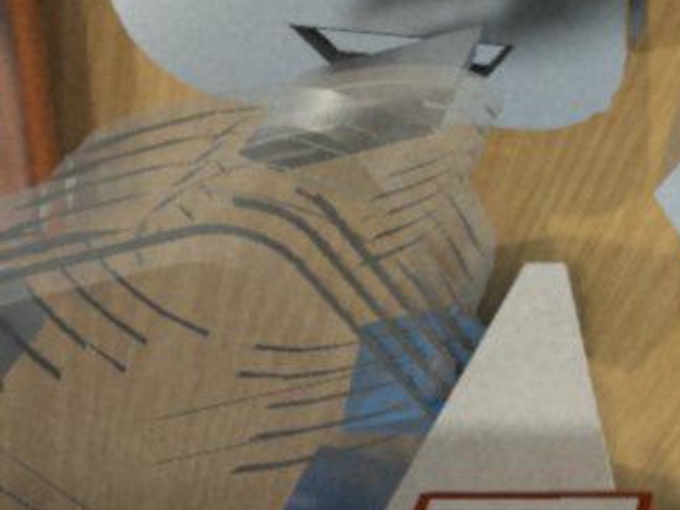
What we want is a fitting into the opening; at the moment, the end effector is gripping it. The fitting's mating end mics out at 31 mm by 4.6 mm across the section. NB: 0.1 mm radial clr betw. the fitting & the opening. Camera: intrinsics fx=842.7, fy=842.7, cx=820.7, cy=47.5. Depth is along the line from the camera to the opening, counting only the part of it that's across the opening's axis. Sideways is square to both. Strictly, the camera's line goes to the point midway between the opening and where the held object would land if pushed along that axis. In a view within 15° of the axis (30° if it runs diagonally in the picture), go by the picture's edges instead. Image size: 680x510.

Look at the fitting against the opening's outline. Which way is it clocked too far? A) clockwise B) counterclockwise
B

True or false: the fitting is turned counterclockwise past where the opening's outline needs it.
True

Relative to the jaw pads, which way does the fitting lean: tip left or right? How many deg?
3 degrees left

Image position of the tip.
(400, 58)

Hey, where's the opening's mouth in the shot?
(405, 53)

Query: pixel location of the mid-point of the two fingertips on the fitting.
(283, 288)

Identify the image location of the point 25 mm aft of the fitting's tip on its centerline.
(333, 163)

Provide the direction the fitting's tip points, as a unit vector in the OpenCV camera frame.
[-0.06, -0.55, 0.83]

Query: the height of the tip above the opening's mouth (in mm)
1.6

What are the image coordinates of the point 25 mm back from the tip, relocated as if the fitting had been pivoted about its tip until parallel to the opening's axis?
(319, 157)

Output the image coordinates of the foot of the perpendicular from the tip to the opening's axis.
(401, 58)

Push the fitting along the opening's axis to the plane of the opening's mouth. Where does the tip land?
(405, 53)
